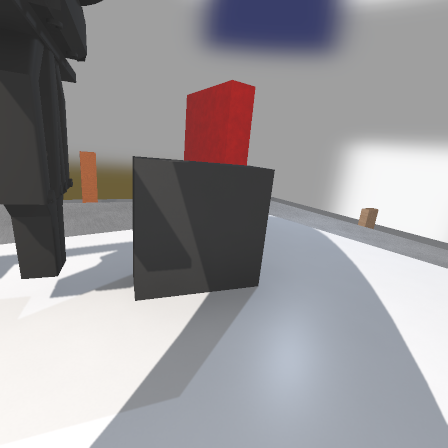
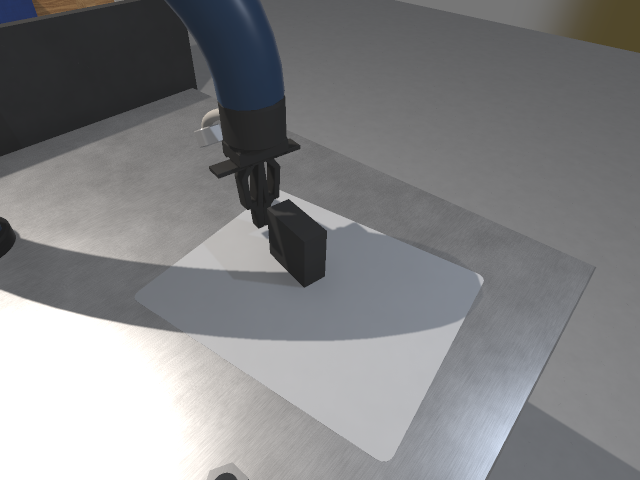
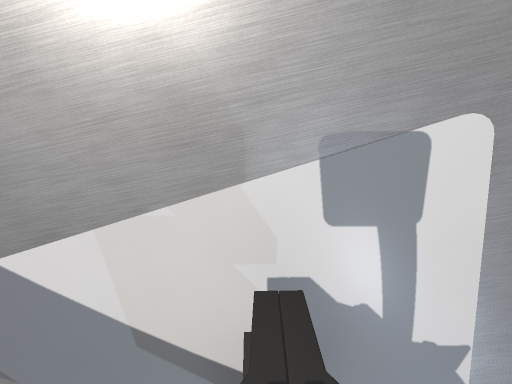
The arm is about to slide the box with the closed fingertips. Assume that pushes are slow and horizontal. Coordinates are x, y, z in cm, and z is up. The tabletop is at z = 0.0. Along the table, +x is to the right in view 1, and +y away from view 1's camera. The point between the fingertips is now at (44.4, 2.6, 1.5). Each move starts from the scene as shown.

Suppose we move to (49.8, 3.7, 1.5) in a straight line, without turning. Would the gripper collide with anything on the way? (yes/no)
yes

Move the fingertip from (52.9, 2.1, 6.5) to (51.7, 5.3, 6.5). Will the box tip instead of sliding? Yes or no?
Yes

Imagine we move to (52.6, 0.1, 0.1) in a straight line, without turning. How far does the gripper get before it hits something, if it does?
About 4.0 cm

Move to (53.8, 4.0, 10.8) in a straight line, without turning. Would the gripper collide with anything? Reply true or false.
true
